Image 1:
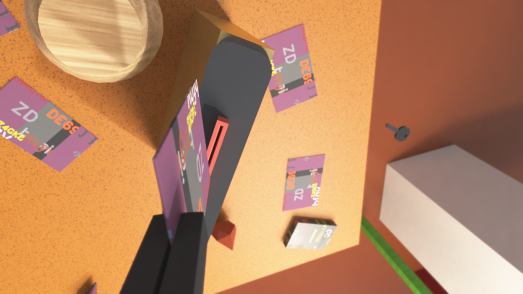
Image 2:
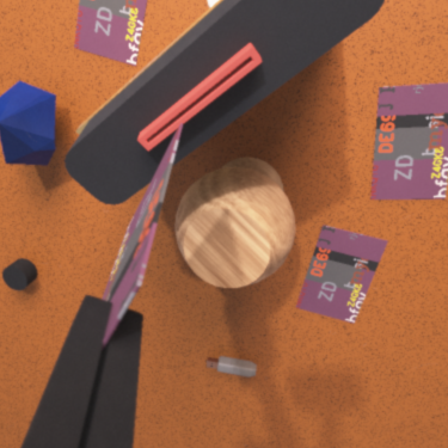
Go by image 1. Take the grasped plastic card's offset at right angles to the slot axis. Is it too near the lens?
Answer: Yes
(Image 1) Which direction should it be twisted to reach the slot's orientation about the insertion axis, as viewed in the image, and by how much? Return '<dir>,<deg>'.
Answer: clockwise,24
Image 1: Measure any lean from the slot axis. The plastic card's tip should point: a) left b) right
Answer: b
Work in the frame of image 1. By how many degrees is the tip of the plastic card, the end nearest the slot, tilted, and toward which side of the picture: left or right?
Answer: 2° to the left
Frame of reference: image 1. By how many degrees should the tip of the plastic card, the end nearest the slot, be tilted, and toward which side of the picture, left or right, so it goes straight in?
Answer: 2° to the right
